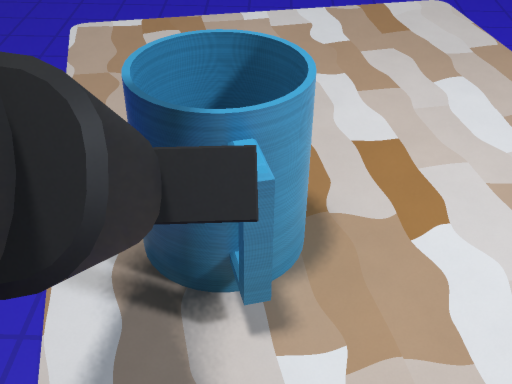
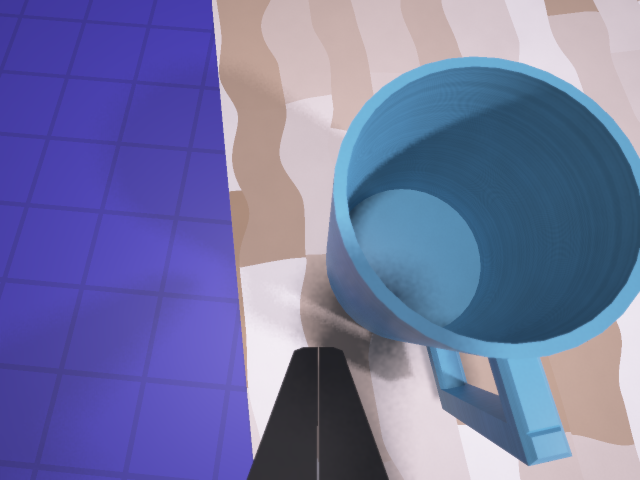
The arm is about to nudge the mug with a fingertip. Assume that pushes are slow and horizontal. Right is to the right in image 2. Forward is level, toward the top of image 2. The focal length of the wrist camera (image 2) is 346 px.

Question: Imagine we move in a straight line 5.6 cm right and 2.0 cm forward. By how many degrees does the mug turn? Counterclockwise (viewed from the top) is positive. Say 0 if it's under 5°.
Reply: 32

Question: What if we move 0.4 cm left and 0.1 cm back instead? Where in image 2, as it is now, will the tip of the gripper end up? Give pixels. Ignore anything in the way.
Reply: (305, 353)

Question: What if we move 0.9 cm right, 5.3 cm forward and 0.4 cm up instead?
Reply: (344, 199)

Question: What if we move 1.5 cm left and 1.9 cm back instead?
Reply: (273, 410)

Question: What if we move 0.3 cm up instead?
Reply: (318, 350)

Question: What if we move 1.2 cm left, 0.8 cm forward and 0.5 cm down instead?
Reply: (286, 325)
